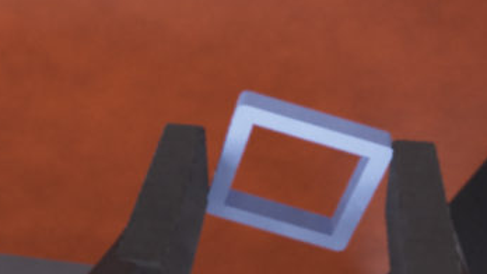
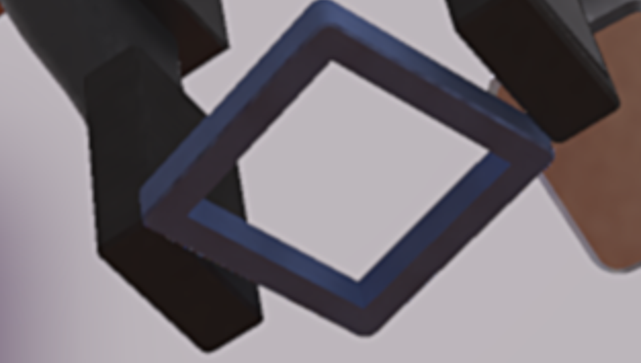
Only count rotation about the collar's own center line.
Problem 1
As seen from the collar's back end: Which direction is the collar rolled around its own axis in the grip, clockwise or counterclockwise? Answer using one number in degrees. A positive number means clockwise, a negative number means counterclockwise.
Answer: +16
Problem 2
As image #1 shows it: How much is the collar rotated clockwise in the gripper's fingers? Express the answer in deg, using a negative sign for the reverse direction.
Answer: +16
